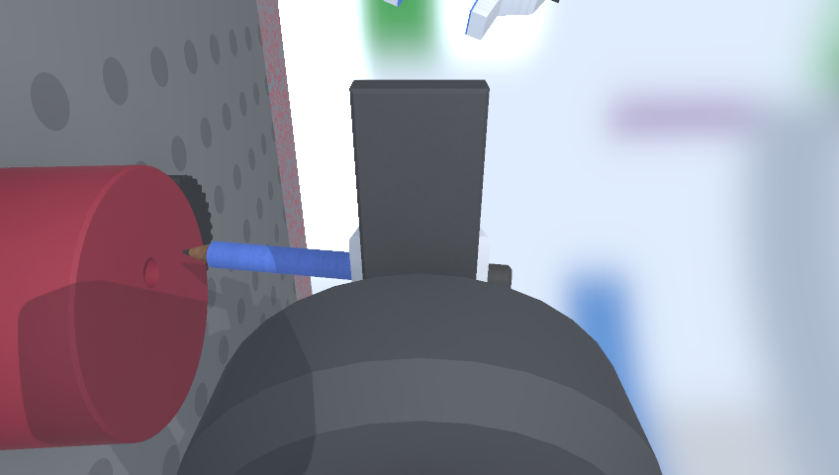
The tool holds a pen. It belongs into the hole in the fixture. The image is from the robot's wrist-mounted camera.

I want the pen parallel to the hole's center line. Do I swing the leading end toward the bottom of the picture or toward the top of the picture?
down
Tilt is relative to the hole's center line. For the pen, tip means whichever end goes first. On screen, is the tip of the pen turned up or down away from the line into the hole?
up
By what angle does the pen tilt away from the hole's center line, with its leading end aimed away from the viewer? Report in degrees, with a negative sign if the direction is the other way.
10
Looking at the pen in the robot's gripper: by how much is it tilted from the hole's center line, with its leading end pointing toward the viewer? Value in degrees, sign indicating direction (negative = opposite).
-10
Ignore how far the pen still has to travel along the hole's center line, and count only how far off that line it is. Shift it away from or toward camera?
Away
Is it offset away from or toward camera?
Toward
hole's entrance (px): (151, 273)
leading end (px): (183, 251)
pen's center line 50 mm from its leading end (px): (352, 266)
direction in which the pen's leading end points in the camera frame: [-0.99, -0.08, 0.12]
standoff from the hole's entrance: 10.7 mm
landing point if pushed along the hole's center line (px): (145, 252)
